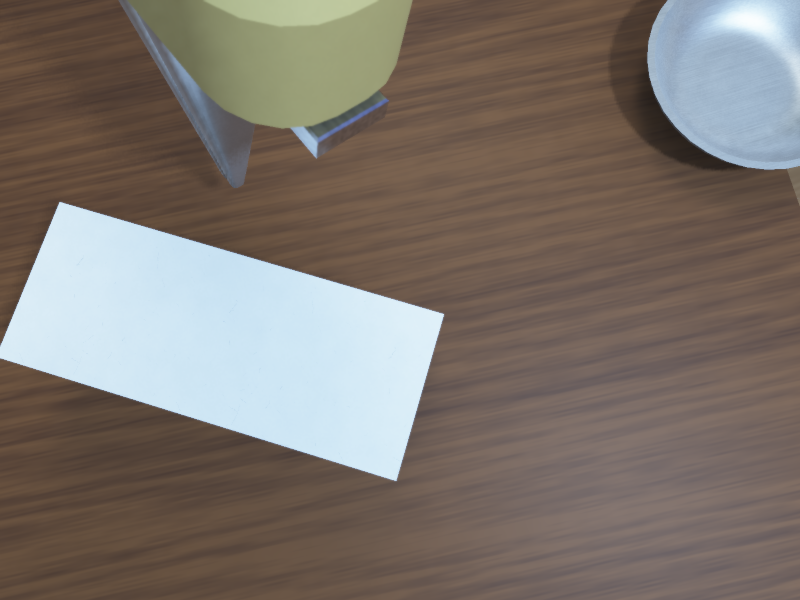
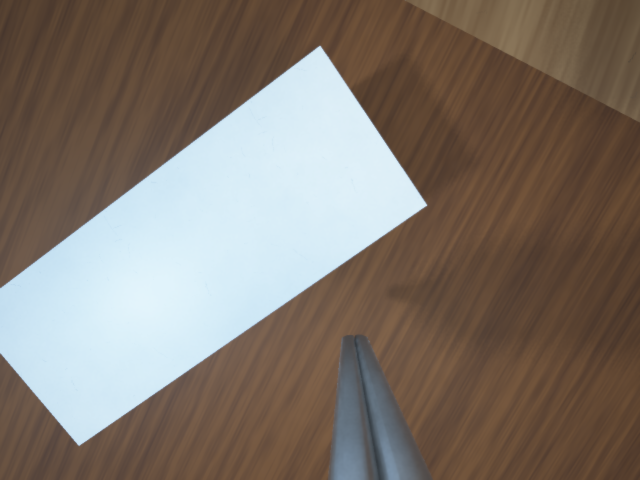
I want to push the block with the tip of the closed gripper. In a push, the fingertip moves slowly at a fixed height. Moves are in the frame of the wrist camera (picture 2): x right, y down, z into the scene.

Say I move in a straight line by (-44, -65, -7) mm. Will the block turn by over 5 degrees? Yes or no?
Yes

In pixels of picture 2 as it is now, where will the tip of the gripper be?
(230, 158)

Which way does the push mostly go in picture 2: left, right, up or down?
up

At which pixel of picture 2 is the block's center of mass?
(220, 248)
